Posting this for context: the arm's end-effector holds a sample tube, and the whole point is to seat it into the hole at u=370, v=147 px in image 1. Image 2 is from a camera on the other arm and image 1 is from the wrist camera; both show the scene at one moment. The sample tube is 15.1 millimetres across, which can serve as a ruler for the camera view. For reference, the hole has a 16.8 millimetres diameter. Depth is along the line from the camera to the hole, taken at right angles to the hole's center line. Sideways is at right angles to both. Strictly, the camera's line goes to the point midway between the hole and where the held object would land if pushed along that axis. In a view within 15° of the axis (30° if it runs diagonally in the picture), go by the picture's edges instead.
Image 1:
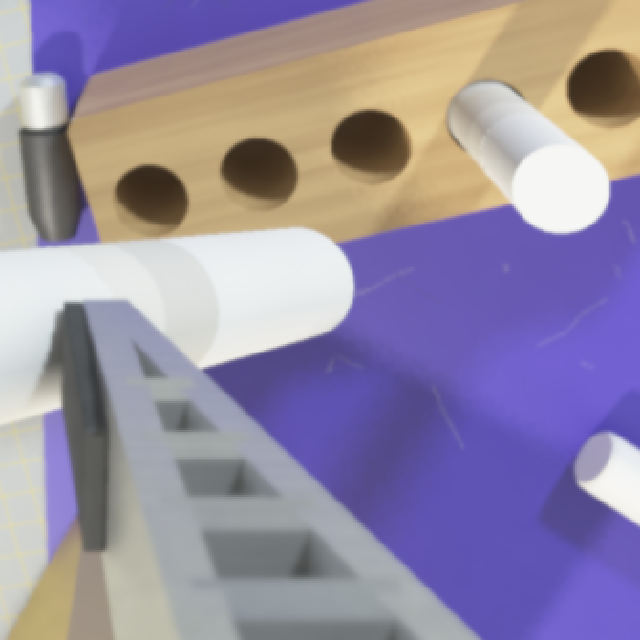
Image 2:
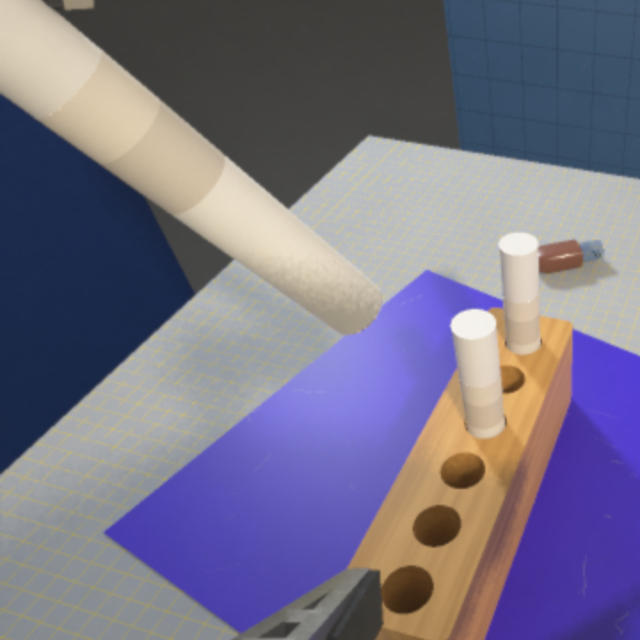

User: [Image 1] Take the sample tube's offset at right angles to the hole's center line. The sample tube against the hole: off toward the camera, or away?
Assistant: toward the camera

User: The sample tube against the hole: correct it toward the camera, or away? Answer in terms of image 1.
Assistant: away

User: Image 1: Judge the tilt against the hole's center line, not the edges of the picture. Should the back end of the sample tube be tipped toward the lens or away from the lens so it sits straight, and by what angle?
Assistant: Away from the lens, 23.4°

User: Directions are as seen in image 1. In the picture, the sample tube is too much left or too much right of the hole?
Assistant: Too much left

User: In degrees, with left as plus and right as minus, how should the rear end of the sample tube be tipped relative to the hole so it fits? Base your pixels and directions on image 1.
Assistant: -17.6°

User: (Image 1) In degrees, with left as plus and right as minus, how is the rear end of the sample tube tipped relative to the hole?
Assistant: +17.6°

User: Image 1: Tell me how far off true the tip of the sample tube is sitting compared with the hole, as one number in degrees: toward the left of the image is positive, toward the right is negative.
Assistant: -17.6°
